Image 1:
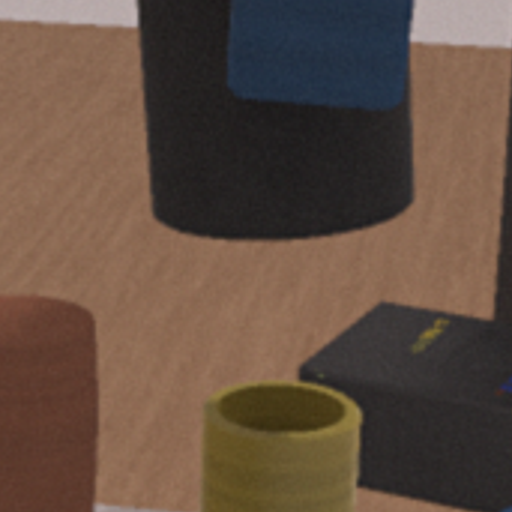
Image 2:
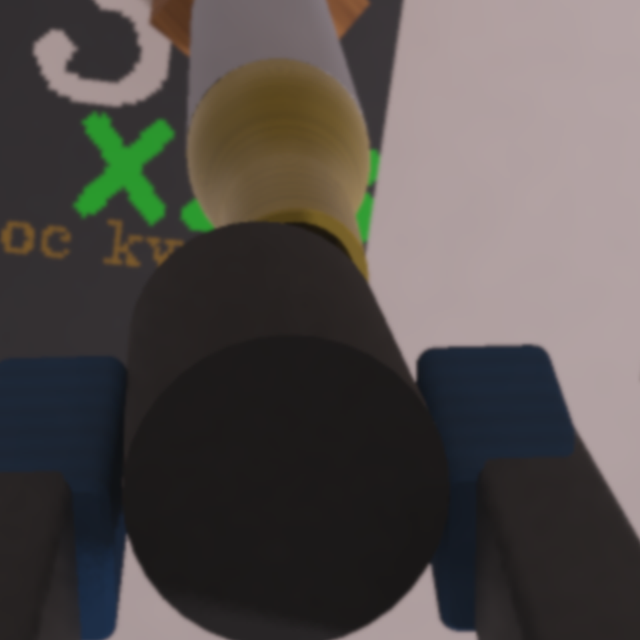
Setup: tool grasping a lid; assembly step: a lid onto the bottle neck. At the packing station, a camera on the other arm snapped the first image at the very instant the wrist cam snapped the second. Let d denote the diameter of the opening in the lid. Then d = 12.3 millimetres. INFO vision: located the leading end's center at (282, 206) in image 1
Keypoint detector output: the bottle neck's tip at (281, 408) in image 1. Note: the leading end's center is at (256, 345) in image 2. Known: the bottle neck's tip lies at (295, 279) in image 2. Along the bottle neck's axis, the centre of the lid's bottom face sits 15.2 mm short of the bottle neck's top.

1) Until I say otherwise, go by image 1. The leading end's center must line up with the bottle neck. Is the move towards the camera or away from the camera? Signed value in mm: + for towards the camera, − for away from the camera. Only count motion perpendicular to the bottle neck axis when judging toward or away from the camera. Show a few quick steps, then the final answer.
Image 1: leading end at (282, 206), bottle neck at (281, 408)
Image 2: leading end at (256, 345), bottle neck at (295, 279)
Let g be the gap along the axis, d the offset away from image 1's camera, and s the offset to the right in image 1
s ≈ -0.4 mm
In image 1 it looks 12.9 mm out along the axis: 0.93 g + 0.37 d = 12.9
In image 2 it looks -3.1 mm across the axis (right is positive): 0.99 d - 0.15 s = -3.1
Solving: g = 15.1 mm, d = -3.2 mm
=> -3.2
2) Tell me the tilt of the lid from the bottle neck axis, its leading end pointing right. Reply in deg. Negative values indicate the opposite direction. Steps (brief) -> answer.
Leading end at (282, 206)
10 mm back along its center line: (274, 51)
If it were straight, that would be at (288, 52)
The difference has a component of 14.3 px left
At about 16.07 px/mm, that's 14.3 / 16.07 = 0.9 mm
Its tail end leans asin(0.9 / 10) = 5° that way, so its leading end points right
=> 5
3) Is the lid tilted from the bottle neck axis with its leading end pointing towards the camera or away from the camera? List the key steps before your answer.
If it were straight, the lid would be seen about 74° from end-on
It's seen about 75° from end-on
Its tail end leans 75 - 74 = 1° away from the camera, so its leading end points towards the camera
=> Towards
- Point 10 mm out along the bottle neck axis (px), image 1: (287, 268)
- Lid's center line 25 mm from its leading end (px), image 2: (281, 469)
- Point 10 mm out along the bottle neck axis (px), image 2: (301, 325)
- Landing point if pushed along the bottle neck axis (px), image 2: (251, 273)
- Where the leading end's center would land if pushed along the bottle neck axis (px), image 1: (273, 425)
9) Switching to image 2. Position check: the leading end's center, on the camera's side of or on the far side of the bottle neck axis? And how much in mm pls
Camera's side, 0.8 mm
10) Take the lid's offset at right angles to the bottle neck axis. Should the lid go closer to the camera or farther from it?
Farther
